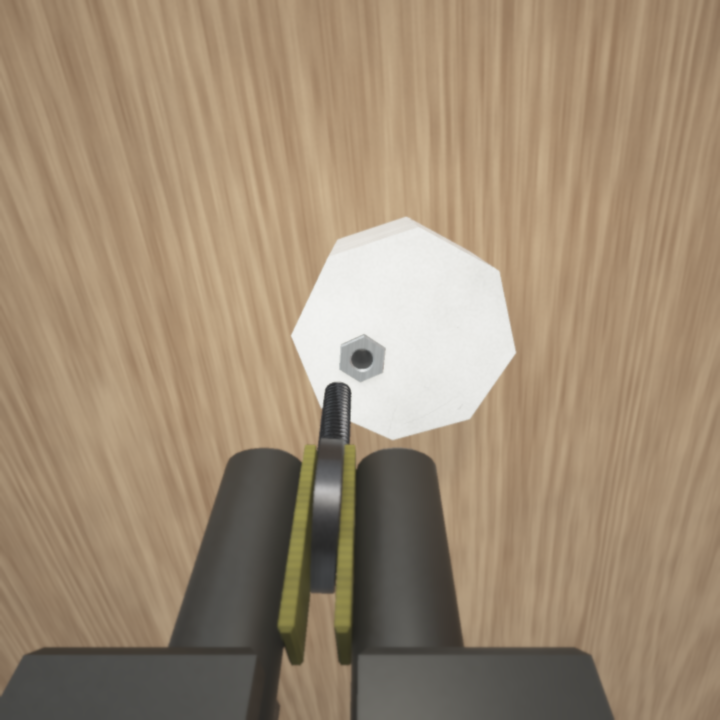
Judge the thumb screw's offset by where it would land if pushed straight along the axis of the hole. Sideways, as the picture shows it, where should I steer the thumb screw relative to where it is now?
Further right
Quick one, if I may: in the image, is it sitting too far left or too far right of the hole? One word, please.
left
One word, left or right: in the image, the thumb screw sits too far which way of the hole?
left
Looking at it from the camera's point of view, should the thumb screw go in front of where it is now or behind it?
behind
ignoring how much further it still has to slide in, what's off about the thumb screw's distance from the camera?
it's too close
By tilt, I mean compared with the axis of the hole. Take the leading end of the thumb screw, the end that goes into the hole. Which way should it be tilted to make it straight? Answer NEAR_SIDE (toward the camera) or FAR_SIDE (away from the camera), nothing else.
FAR_SIDE
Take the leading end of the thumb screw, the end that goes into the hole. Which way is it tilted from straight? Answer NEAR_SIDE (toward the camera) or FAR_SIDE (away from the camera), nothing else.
NEAR_SIDE
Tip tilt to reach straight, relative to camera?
12.9° away from the camera.
